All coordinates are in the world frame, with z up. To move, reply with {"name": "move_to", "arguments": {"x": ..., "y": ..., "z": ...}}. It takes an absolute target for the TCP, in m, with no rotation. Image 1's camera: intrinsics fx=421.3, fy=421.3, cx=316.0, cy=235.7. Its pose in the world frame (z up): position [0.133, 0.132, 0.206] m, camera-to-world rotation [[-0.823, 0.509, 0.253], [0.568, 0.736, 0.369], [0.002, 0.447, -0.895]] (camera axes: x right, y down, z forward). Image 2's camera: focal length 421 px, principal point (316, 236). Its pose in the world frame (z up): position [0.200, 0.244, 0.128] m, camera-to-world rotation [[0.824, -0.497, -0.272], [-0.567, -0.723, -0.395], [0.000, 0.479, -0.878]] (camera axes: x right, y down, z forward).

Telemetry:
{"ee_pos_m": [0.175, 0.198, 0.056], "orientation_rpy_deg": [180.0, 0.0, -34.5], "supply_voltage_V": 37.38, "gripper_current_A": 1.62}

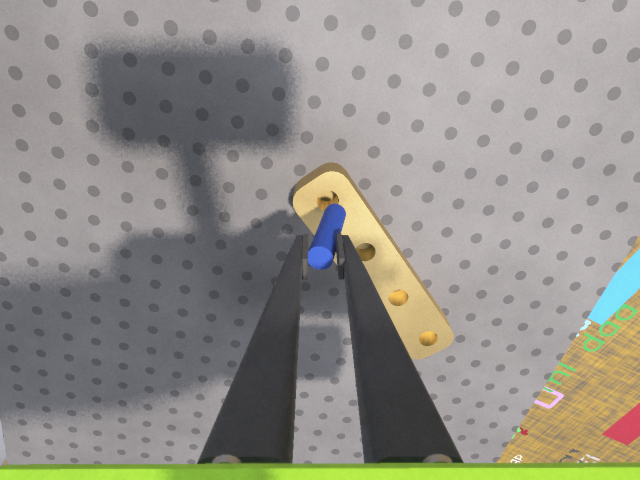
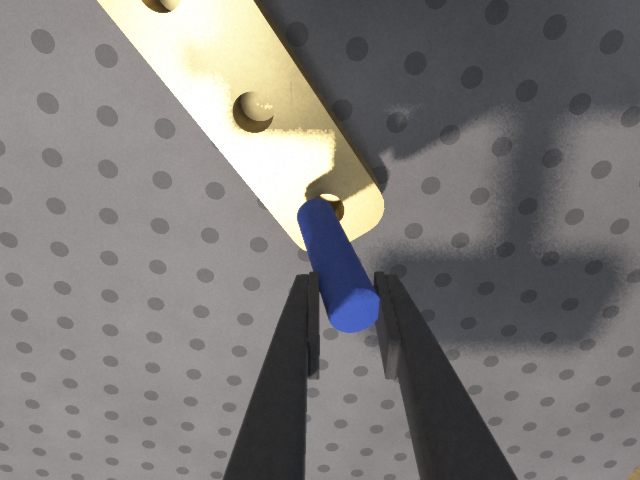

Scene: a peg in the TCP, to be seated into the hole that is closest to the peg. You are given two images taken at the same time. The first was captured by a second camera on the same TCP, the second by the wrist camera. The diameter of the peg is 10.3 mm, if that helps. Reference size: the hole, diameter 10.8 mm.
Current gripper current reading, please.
1.62 A
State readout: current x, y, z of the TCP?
[0.175, 0.198, 0.056]
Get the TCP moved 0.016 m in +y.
{"name": "move_to", "arguments": {"x": 0.175, "y": 0.214, "z": 0.056}}
